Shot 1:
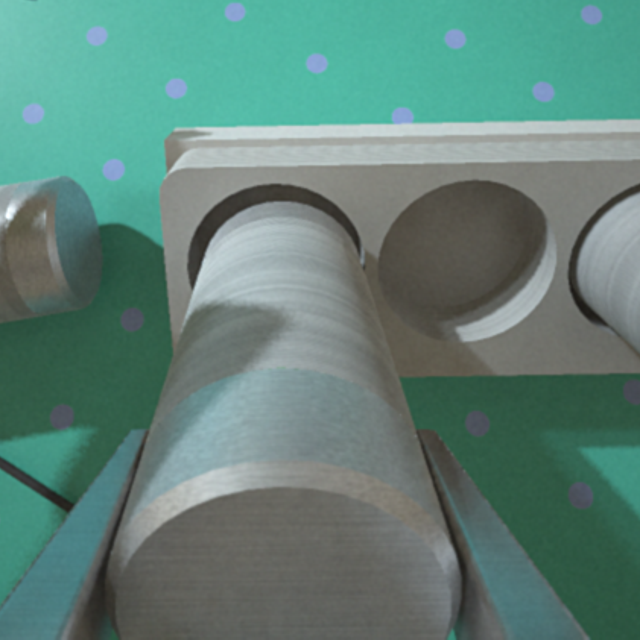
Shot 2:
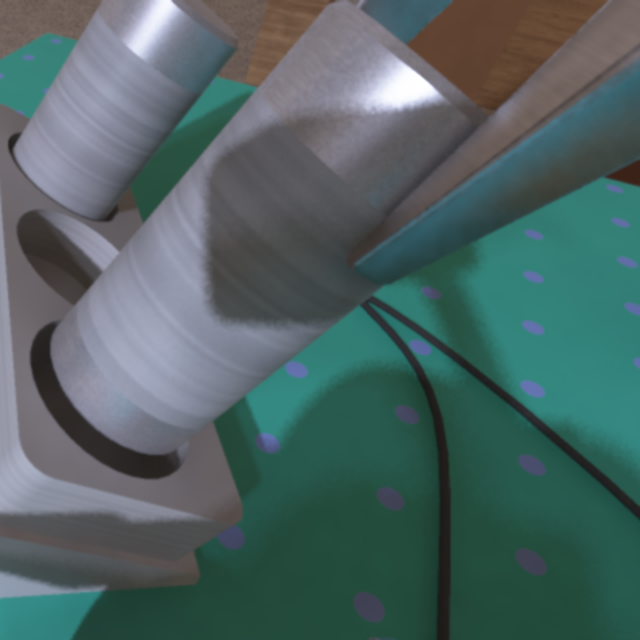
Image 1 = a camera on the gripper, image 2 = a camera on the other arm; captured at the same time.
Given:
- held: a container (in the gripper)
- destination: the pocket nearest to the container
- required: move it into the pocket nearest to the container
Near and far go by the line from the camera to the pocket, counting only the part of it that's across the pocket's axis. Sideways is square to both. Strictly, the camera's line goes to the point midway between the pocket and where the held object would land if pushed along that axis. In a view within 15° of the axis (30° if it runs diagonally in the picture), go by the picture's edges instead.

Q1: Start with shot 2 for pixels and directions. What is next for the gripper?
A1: It's lined up and straight, so slide it straight in.
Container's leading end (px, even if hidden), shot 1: (281, 272)
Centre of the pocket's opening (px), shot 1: (276, 268)
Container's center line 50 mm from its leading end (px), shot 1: (282, 379)
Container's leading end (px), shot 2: (117, 385)
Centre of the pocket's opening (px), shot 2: (113, 393)
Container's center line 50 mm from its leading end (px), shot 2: (246, 259)
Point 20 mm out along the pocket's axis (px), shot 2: (158, 348)
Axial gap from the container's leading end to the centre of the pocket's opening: 1.7 mm
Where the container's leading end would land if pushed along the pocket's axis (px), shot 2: (114, 389)
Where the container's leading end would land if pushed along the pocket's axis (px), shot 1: (281, 270)
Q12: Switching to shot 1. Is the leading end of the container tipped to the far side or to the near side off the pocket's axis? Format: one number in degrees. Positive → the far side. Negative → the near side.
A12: 0
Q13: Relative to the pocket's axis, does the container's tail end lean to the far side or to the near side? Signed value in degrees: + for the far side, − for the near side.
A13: 0
